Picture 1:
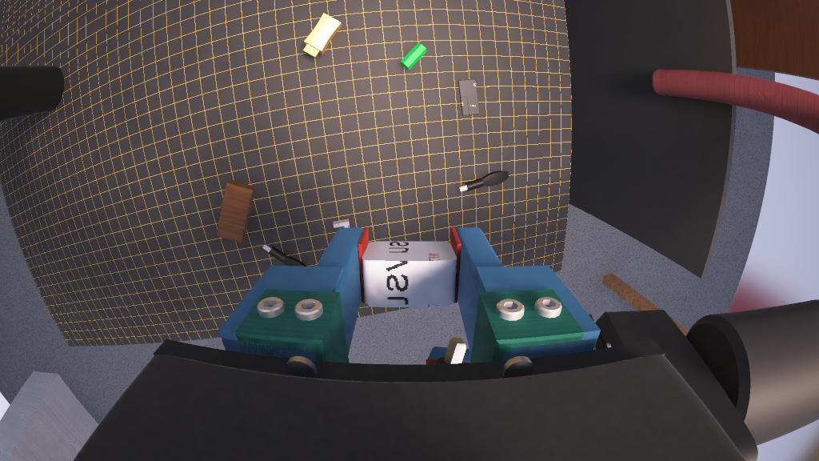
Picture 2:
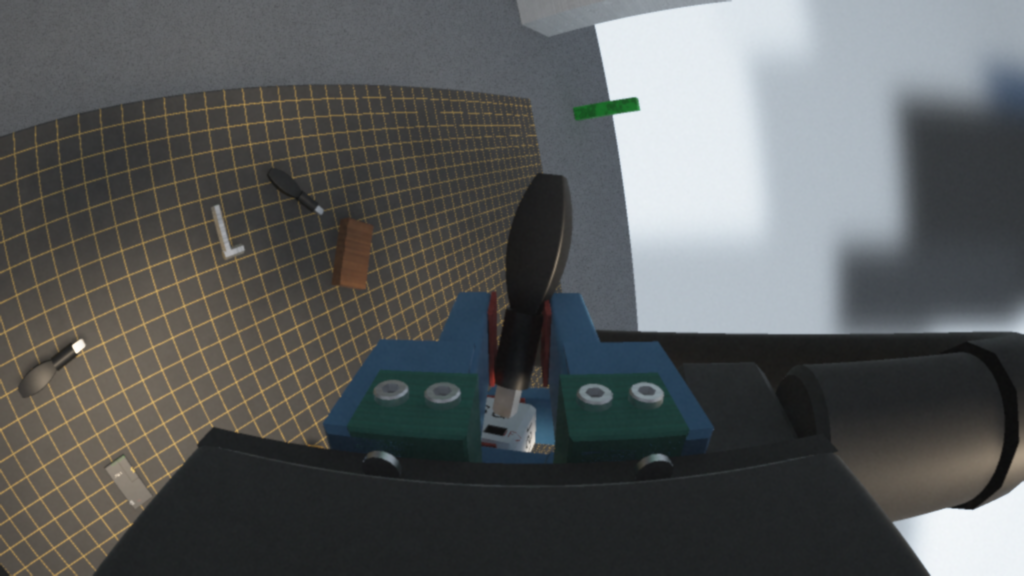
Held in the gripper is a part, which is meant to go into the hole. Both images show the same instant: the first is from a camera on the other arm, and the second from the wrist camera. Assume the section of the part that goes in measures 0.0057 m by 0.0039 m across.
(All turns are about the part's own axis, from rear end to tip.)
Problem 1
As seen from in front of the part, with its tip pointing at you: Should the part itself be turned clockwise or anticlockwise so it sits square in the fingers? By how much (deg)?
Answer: clockwise, 27°
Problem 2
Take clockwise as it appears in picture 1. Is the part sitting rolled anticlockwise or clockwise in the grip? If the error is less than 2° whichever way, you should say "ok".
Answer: anticlockwise
